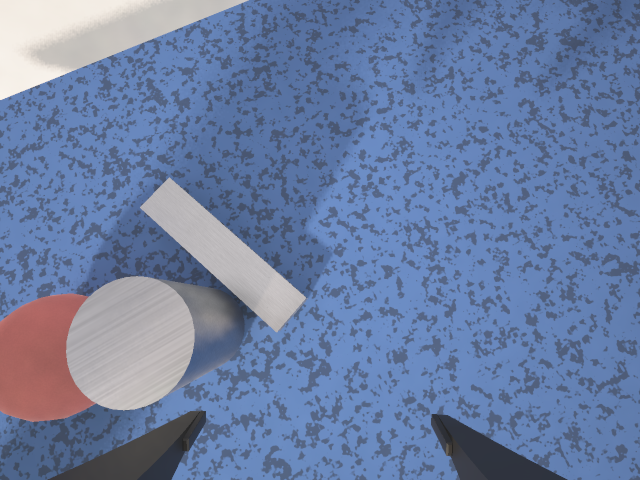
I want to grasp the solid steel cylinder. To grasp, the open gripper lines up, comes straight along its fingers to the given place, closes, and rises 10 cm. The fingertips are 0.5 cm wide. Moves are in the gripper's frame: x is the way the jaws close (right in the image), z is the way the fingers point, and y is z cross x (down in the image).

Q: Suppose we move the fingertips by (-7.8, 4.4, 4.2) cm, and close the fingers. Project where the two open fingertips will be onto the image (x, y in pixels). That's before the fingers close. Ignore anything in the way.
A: (85, 448) and (247, 451)

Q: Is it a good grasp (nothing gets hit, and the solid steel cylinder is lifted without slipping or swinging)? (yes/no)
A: no

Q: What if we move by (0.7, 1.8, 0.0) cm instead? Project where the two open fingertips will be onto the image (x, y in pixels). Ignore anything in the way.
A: (226, 463) and (449, 467)

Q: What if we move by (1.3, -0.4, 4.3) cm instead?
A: (263, 357) and (432, 359)

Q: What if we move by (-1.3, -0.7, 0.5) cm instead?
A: (178, 389) and (393, 392)
